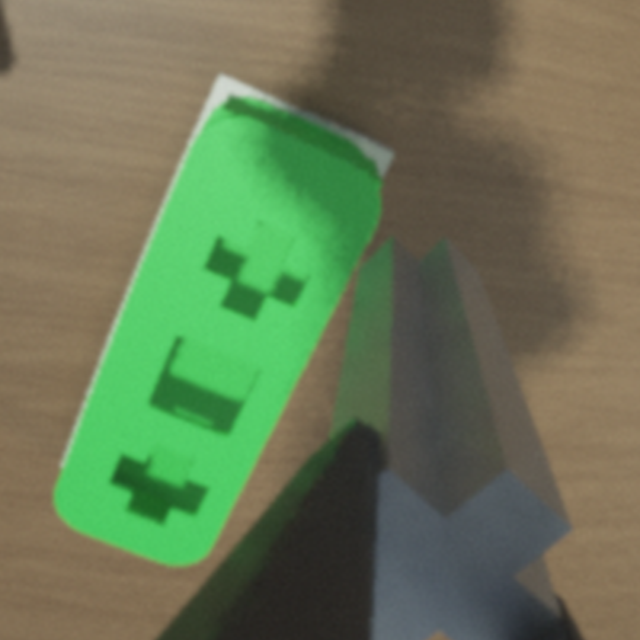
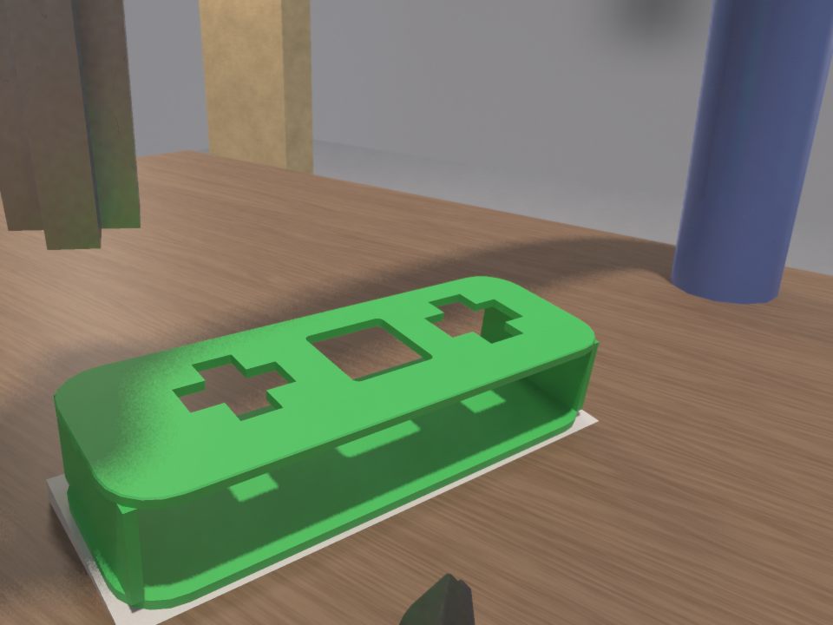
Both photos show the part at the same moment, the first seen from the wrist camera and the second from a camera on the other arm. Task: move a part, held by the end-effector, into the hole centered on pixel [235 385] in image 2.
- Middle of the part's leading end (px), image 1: (417, 293)
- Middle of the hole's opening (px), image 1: (256, 272)
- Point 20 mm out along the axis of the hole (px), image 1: (253, 299)
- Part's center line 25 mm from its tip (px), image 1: (420, 324)
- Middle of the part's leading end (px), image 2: (77, 217)
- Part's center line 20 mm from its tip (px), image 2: (67, 143)
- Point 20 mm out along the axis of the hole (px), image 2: (235, 318)
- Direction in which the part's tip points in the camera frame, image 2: [-0.15, 0.80, 0.59]
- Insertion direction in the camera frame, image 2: [-0.11, 0.88, 0.45]
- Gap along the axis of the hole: 38.6 mm
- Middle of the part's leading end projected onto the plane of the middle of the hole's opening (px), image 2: (91, 350)
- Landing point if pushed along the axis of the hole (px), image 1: (400, 241)

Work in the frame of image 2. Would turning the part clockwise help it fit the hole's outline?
No.

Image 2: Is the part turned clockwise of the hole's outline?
Yes.

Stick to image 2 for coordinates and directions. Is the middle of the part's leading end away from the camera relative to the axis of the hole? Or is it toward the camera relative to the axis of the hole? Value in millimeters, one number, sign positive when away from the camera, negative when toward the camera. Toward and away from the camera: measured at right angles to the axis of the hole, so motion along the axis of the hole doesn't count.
23.3

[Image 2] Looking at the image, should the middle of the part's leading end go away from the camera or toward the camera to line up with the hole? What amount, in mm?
23.3 mm toward

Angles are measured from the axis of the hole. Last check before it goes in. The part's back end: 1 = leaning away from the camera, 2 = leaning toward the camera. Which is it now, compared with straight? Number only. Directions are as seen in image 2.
2
